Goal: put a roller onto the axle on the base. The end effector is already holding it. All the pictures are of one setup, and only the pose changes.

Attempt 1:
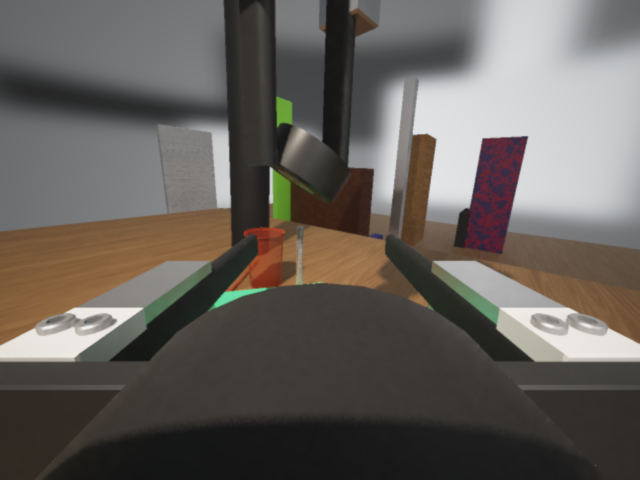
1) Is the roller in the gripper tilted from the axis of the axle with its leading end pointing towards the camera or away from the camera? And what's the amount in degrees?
Towards, 9°

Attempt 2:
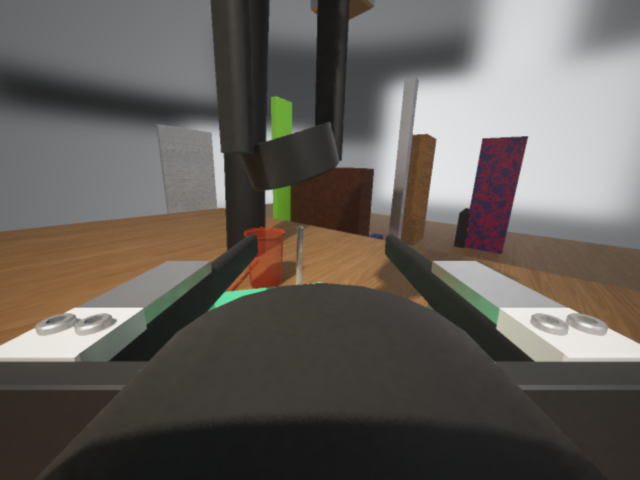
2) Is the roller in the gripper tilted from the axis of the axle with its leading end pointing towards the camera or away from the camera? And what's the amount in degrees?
Away, 9°

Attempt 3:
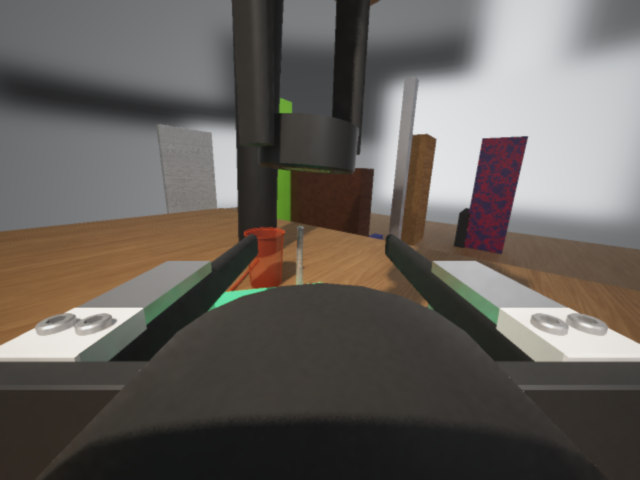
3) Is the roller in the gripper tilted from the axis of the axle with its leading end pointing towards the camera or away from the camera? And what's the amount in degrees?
Towards, 3°

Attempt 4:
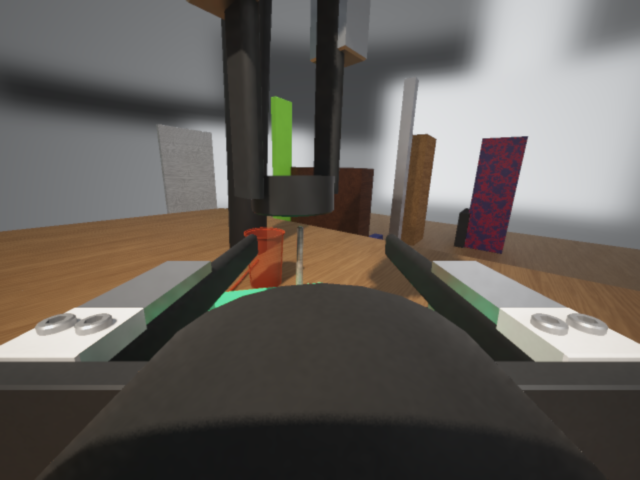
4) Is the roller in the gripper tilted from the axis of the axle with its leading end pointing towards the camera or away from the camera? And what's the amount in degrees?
Towards, 2°

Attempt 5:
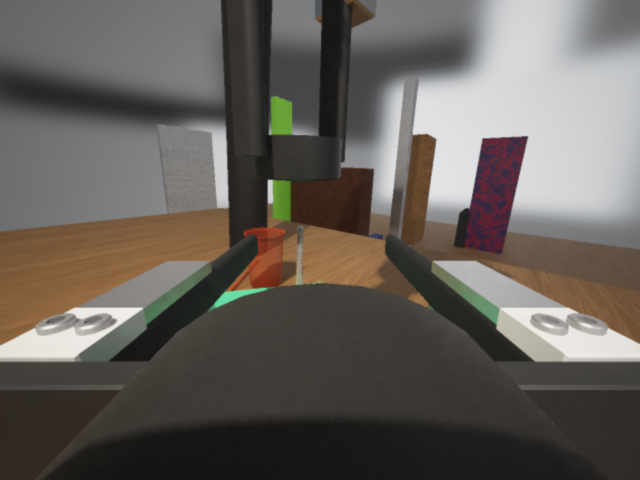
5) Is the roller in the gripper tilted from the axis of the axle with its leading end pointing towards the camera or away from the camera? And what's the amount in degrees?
Away, 3°

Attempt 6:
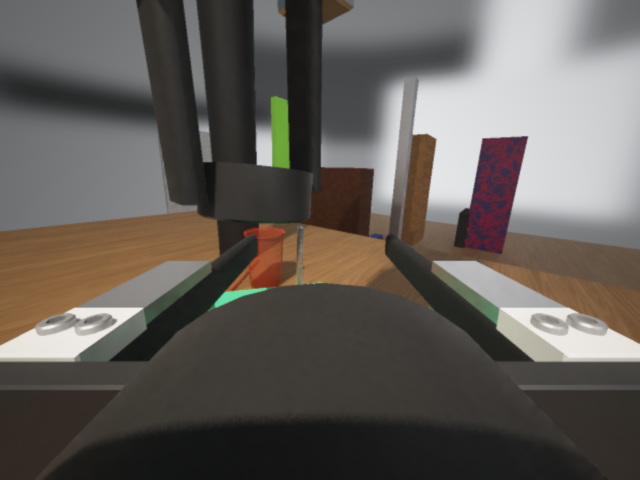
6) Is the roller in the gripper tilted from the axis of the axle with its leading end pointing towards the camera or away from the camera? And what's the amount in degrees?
Towards, 4°

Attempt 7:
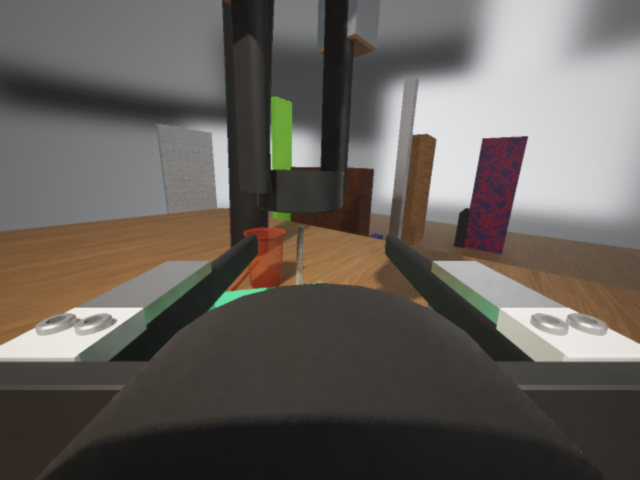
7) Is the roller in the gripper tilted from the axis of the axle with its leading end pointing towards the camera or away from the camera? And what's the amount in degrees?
0°

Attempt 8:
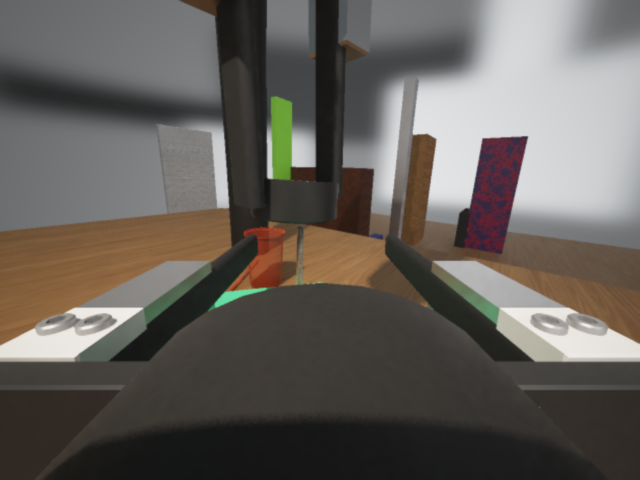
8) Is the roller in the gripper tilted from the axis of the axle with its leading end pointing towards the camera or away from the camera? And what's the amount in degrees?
Towards, 2°
